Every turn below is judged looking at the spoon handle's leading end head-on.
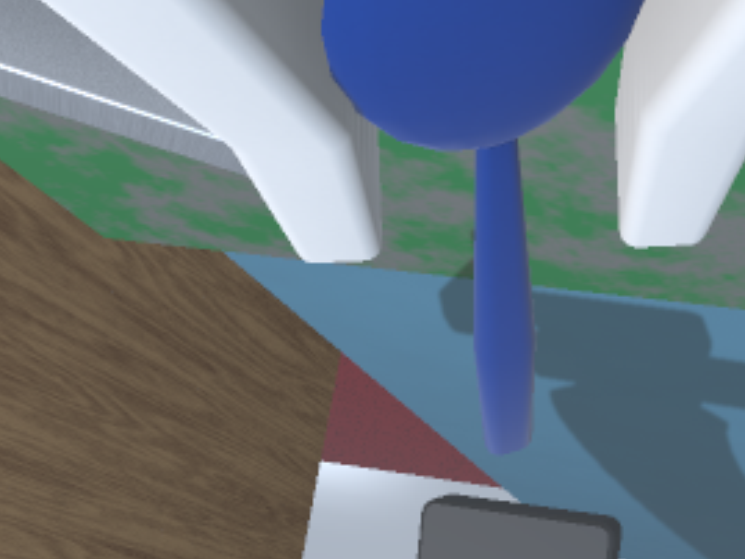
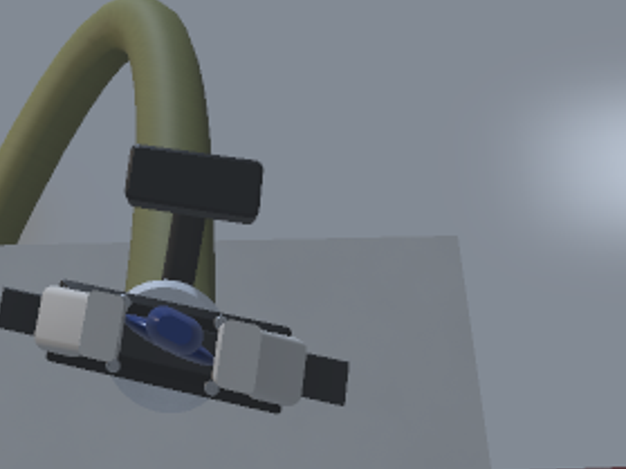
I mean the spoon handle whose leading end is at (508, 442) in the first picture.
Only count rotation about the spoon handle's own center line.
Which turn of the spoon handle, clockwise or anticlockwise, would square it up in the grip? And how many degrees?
Anticlockwise, 14 degrees
